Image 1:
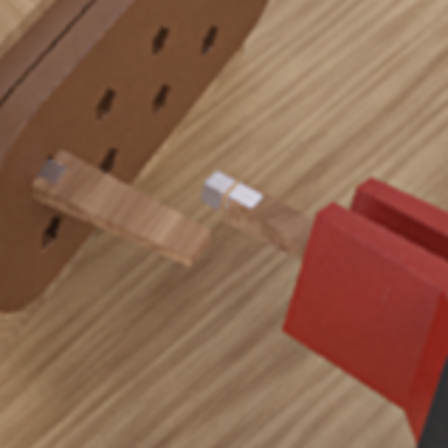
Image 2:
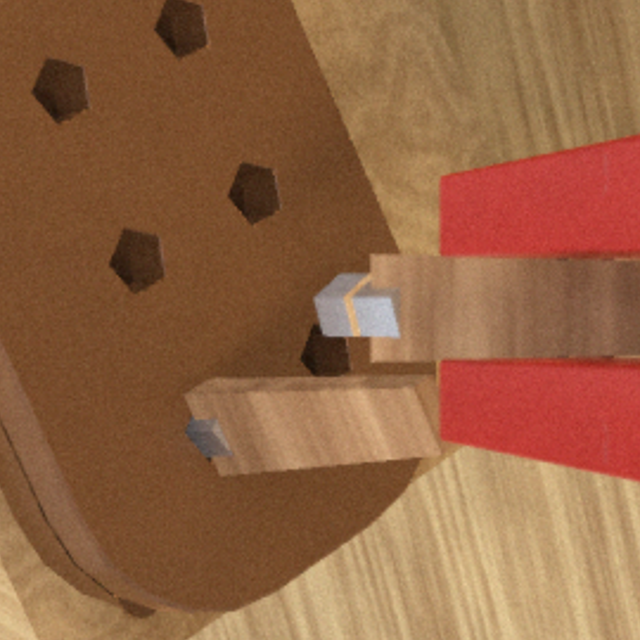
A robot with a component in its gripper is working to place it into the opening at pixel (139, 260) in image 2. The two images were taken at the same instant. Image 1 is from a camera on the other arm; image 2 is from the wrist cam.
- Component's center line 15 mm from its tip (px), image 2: (484, 308)
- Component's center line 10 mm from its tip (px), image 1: (265, 217)
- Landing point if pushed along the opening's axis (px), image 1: (82, 126)
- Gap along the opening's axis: 23 mm
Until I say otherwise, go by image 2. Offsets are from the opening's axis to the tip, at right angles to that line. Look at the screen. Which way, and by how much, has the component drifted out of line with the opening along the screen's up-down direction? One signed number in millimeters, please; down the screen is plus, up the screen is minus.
+6 mm
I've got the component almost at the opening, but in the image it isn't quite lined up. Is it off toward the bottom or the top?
bottom
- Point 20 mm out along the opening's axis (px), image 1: (215, 155)
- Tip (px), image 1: (209, 187)
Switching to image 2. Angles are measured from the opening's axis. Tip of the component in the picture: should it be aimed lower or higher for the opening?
lower
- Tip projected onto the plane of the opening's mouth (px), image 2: (161, 331)
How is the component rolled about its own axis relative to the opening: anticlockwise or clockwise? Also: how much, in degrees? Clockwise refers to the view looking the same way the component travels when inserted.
26° clockwise
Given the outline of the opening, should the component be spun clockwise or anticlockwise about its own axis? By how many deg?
26° anticlockwise
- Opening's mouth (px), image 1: (105, 104)
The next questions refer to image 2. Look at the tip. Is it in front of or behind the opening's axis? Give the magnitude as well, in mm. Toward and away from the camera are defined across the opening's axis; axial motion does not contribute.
1 mm behind
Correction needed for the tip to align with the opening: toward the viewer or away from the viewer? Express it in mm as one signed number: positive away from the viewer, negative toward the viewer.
-1
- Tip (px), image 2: (337, 308)
